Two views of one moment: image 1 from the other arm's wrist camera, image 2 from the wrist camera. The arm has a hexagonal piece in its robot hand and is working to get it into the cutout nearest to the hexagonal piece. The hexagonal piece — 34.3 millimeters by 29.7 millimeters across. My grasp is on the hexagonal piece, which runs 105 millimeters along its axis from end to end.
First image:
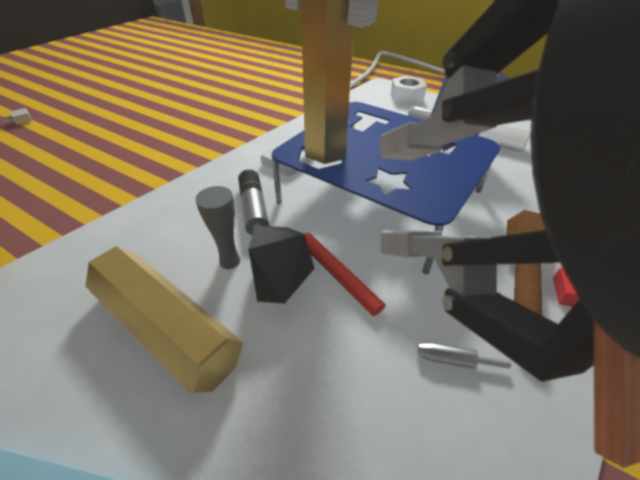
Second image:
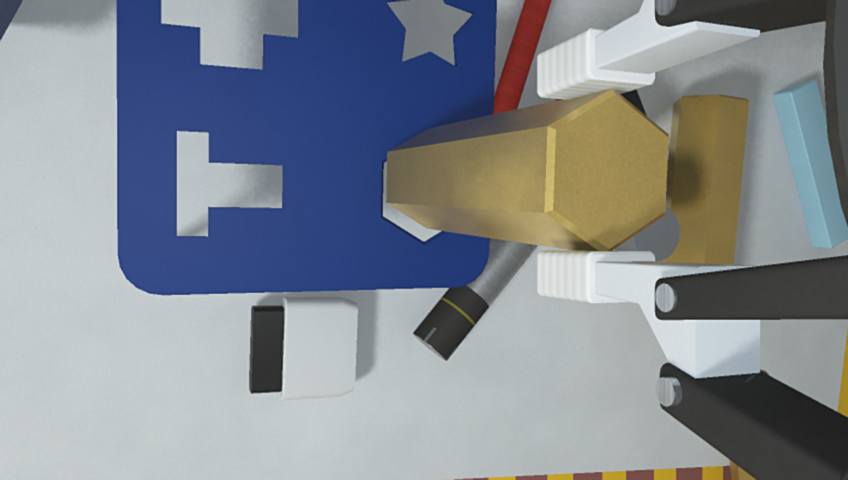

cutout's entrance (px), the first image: [321, 154]
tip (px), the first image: [326, 153]
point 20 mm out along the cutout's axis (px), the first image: [321, 130]
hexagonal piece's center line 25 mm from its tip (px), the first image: [326, 121]
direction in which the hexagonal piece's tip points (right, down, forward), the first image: [0.00, 0.74, 0.68]
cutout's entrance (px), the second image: [426, 190]
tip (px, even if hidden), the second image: [426, 178]
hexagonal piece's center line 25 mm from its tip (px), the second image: [455, 177]
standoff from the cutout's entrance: 2.2 mm
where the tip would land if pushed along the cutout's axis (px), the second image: [424, 178]
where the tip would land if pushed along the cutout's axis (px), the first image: [326, 155]

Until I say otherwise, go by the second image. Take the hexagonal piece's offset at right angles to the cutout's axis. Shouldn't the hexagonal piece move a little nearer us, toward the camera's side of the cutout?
No

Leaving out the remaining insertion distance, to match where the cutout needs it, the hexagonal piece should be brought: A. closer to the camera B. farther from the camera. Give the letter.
B

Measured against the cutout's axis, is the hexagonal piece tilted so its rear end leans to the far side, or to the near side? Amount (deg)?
0°

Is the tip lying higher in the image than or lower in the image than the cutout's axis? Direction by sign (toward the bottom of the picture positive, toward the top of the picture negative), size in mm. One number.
-4.1

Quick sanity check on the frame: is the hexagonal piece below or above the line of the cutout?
Above

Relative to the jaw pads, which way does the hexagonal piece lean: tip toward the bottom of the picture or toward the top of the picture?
up

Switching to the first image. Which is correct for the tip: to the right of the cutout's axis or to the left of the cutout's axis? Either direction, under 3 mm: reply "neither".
right

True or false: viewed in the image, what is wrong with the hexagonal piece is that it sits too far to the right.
True
